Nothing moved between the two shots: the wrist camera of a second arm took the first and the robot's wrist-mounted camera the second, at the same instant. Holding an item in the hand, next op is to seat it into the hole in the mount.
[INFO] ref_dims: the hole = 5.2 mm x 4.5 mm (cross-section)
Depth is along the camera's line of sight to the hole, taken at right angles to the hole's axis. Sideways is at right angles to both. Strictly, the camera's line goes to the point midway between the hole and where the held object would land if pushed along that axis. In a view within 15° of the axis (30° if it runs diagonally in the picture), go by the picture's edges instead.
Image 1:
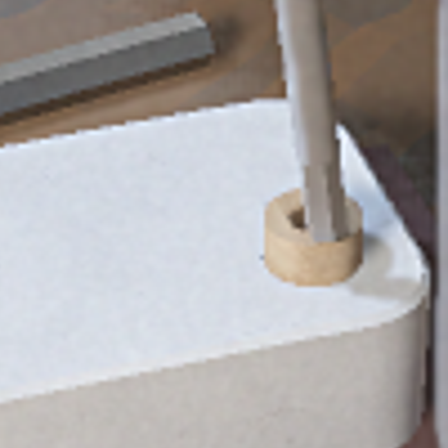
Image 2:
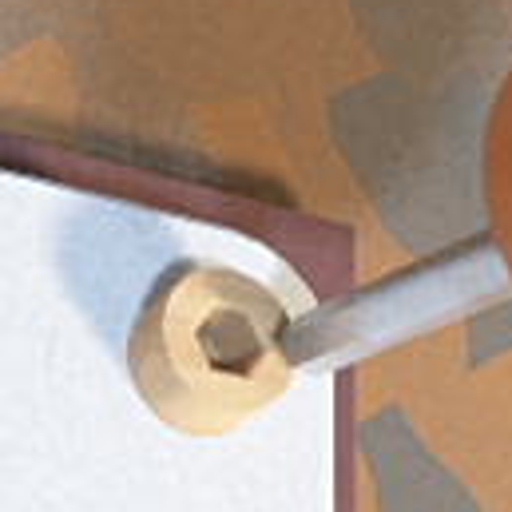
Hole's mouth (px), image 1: (313,215)
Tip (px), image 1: (327,231)
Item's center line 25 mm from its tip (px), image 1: (302,25)
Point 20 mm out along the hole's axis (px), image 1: (316,50)
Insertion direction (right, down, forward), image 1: [-0.04, 0.66, 0.75]
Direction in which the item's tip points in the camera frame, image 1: [0.07, 0.63, 0.77]
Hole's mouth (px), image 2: (231,338)
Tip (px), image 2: (304,347)
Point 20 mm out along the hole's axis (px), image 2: (388,228)
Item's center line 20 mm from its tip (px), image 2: (467,275)
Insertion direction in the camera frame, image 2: [-0.54, 0.44, 0.72]
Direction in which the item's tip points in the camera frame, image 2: [-0.54, 0.33, 0.78]
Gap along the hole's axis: 1.4 mm
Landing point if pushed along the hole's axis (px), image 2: (293,354)
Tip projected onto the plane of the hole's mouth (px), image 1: (327,243)
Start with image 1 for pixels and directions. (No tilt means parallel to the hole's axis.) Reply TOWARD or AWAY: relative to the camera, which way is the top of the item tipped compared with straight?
TOWARD
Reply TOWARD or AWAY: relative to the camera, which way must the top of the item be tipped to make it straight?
AWAY
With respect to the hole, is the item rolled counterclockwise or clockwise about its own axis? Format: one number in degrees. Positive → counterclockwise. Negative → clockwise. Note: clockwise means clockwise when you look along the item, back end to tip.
-1.8
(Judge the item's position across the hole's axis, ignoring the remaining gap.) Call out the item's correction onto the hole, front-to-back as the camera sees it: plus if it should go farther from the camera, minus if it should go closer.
+4.6 mm
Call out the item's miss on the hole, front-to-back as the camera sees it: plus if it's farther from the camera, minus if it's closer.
-4.6 mm
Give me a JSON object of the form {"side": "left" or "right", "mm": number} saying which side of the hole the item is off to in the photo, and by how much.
{"side": "right", "mm": 1.5}
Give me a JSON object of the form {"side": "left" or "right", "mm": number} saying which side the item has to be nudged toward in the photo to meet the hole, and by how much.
{"side": "left", "mm": 1.5}
